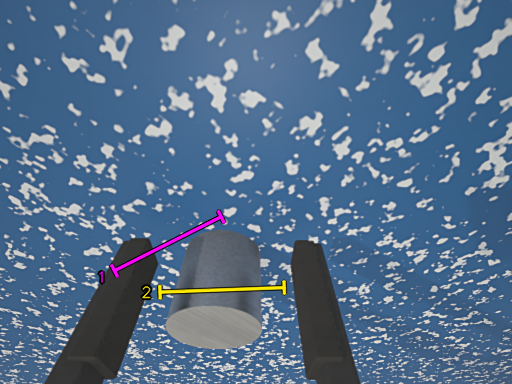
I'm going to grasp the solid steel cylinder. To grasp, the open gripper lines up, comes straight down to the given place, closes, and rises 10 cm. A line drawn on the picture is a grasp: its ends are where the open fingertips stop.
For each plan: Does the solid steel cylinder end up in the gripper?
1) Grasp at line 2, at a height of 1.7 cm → Yes
